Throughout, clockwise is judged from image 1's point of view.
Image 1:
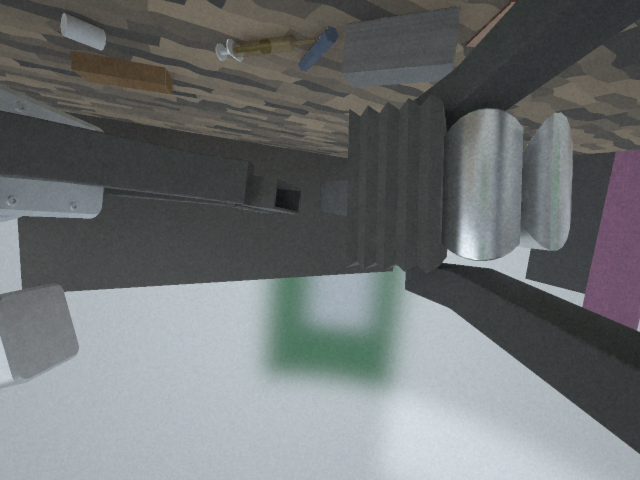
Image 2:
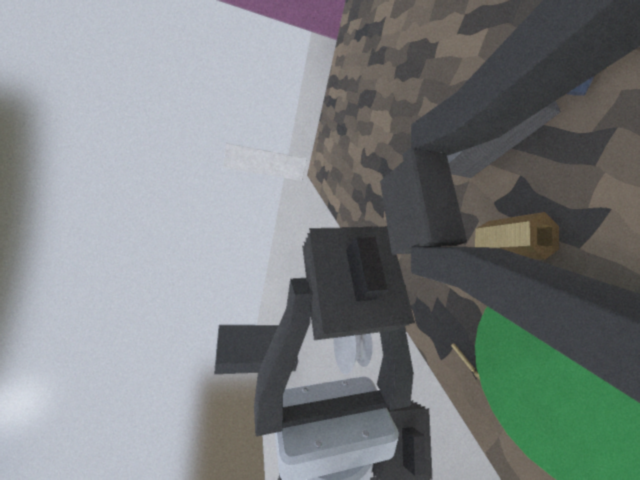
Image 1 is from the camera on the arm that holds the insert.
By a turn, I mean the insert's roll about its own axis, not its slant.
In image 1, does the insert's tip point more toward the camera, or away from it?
Away
